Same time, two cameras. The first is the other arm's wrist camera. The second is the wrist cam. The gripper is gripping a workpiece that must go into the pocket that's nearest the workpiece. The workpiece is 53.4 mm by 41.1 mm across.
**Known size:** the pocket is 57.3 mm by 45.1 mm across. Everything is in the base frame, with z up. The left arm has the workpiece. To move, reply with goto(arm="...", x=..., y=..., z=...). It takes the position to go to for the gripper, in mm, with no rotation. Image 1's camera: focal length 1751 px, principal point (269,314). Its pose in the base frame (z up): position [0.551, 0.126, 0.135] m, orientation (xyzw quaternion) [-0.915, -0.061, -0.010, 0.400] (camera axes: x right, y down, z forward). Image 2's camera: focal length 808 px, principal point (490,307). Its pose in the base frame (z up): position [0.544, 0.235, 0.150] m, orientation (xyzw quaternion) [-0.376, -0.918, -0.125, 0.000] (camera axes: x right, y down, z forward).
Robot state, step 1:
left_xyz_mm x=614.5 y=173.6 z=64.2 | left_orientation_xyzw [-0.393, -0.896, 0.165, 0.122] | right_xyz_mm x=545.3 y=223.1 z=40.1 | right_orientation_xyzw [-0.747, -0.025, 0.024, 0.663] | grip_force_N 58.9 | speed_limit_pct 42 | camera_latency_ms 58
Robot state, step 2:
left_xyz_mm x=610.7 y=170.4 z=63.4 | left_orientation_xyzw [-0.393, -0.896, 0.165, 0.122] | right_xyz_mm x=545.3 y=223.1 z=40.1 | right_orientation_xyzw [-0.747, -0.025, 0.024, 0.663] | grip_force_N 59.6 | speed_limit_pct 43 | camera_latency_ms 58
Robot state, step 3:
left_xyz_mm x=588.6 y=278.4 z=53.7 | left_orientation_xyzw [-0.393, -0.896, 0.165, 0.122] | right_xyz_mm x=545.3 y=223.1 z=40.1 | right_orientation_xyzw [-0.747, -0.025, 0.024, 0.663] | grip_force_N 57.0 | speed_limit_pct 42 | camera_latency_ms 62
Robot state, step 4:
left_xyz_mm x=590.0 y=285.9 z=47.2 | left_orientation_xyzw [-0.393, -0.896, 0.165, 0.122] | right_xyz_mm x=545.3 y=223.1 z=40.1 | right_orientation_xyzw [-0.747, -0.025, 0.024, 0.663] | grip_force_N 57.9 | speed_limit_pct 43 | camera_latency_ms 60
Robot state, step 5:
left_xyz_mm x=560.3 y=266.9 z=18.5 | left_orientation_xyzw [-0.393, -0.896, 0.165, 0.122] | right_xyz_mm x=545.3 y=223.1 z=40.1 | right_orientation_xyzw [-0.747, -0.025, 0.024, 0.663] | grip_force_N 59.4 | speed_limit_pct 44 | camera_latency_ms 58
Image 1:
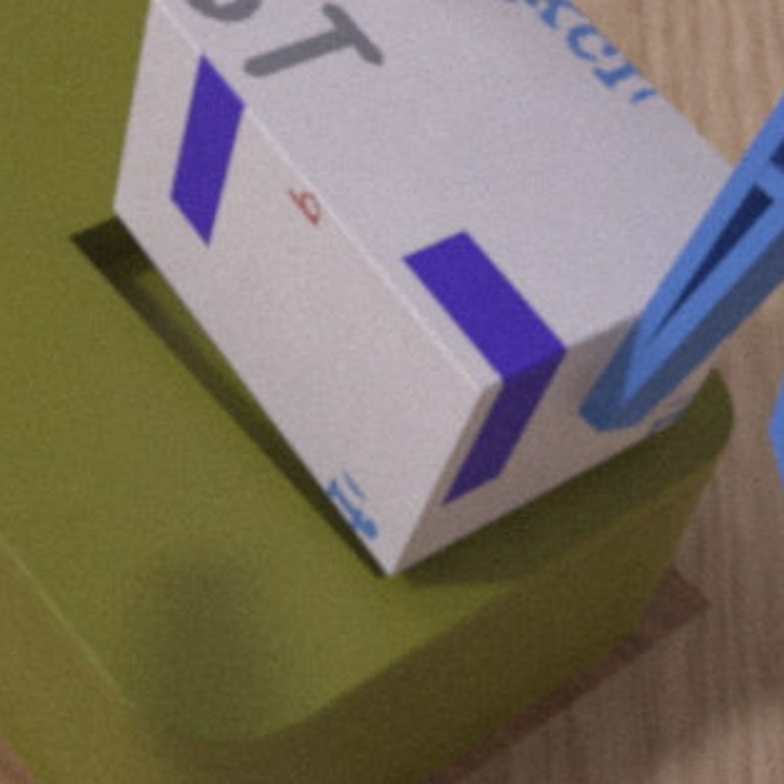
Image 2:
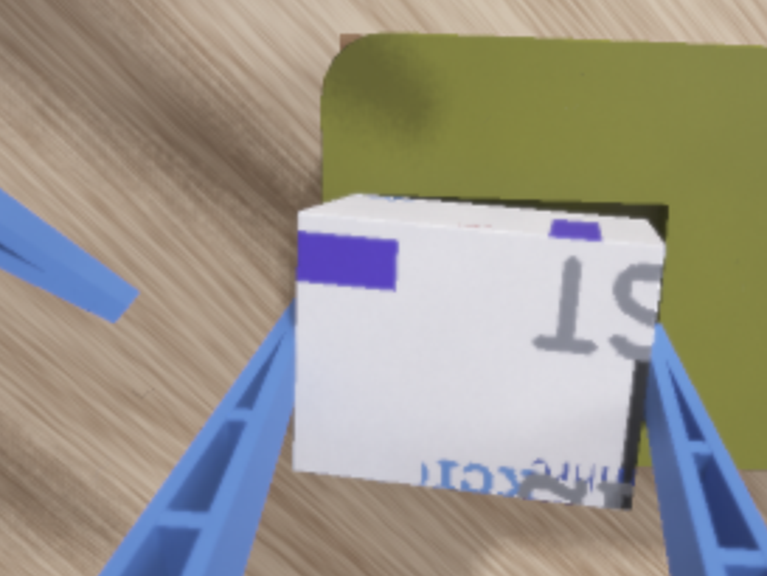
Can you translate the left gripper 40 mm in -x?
goto(arm="left", x=520.3, y=266.9, z=18.5)

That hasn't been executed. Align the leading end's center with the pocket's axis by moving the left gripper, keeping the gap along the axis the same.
goto(arm="left", x=558.0, y=270.9, z=18.9)

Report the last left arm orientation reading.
[-0.393, -0.896, 0.165, 0.122]

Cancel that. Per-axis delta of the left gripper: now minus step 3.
x=-28.3 y=-11.5 z=-35.2
